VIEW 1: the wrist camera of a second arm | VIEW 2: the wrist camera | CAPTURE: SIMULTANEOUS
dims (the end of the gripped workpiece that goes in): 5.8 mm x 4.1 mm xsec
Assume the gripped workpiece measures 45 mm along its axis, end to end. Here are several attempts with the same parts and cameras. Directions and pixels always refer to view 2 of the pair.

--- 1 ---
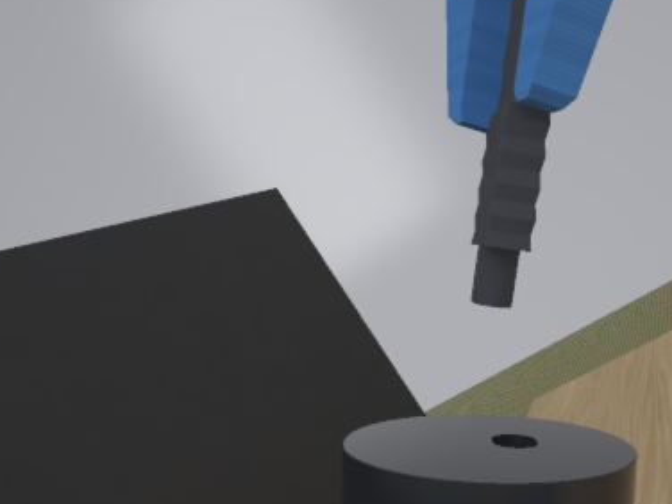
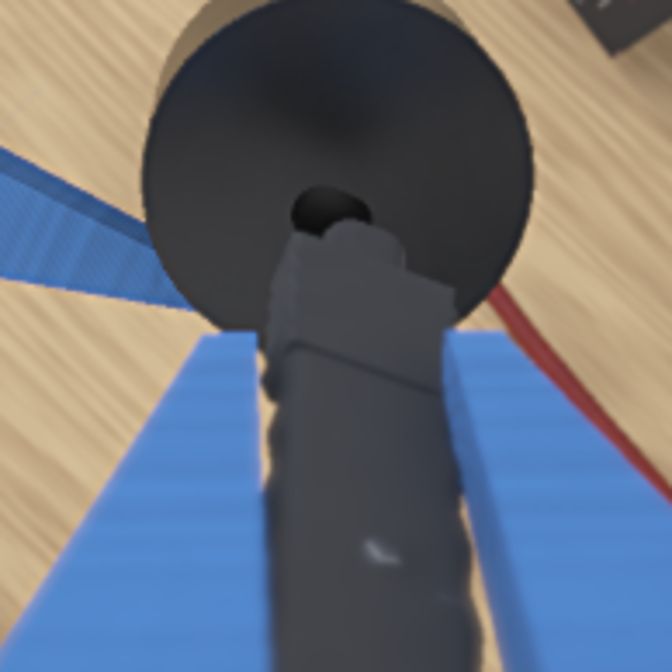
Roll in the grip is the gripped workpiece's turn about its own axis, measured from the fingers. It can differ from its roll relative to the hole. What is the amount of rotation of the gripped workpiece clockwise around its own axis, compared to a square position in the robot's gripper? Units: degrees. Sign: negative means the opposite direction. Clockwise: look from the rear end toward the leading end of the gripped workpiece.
20

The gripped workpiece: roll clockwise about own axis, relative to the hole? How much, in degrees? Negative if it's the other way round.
-5

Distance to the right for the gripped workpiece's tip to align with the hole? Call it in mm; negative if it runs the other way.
-1.6

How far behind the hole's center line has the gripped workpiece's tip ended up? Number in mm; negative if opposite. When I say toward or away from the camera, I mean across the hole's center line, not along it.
-2.6

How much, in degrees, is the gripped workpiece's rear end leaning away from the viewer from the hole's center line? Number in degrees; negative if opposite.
3
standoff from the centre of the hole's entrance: 14.5 mm

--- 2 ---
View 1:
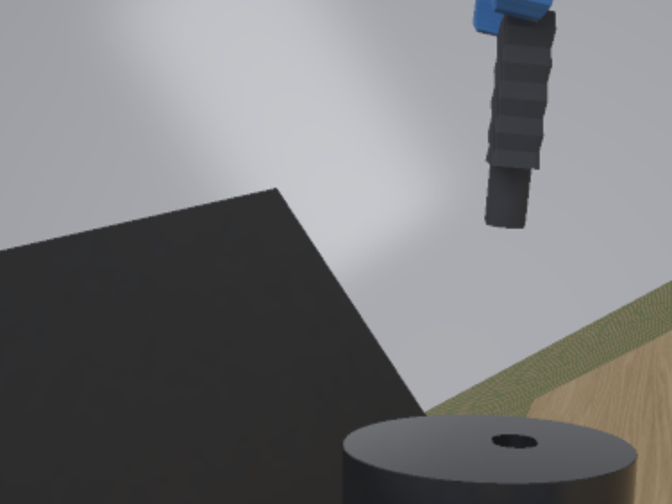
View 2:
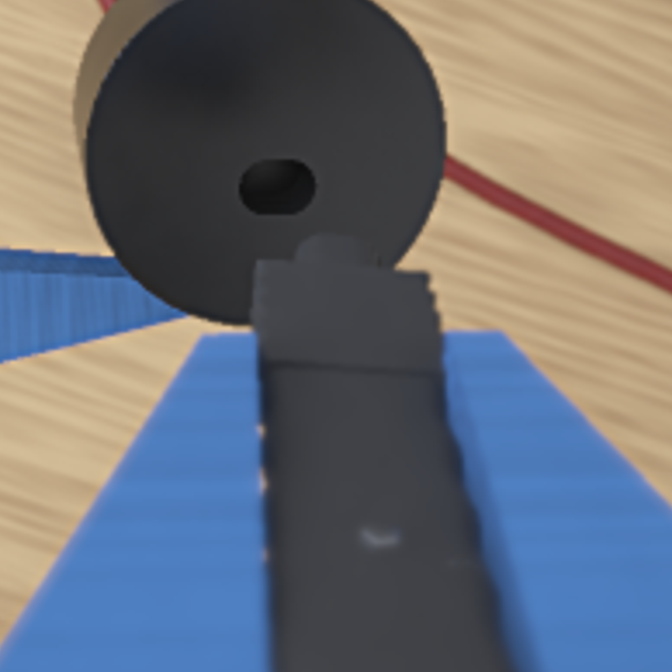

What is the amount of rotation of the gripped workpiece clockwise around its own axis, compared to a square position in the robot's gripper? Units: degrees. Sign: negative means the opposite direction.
5

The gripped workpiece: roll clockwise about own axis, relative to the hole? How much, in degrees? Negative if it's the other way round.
1

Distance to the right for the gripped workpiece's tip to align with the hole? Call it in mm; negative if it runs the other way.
0.5

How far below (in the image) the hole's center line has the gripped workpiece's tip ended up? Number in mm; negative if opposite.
-2.0

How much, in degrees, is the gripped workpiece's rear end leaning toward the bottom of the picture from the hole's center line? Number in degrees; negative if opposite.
2
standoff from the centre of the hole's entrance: 22.6 mm
